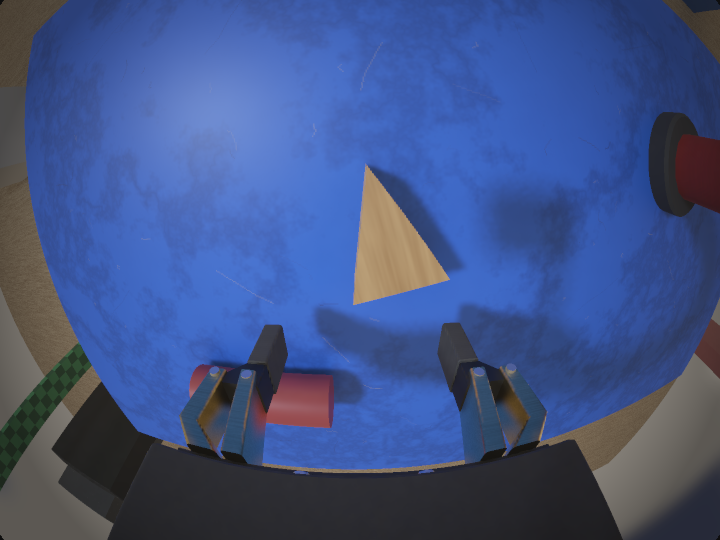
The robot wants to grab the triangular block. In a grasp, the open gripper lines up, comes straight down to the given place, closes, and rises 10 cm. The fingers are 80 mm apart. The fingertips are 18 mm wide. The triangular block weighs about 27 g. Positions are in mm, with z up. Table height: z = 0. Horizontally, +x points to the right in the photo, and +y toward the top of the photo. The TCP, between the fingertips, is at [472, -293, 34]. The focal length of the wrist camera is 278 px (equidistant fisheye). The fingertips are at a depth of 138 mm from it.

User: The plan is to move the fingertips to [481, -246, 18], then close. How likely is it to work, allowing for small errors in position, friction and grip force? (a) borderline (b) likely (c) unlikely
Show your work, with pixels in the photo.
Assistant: Open fingertips: [297, 245] and [459, 243]
Their height above the table: 18 mm
Way in: clear.
The fingers overlap it by 15 mm from their tips.
Width at the pads: 36 mm
Once gripped, the pads press on it about 20° from head-on.
Weight: about 27 g
Center of mass: [388, 242], 3 mm horizontally from the middle of where it's gripped
The pads can hold that.
Answer: b

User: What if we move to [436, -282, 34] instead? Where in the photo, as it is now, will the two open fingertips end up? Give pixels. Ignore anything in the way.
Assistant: [218, 319] and [369, 322]

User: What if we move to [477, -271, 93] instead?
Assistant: [250, 403] and [504, 396]
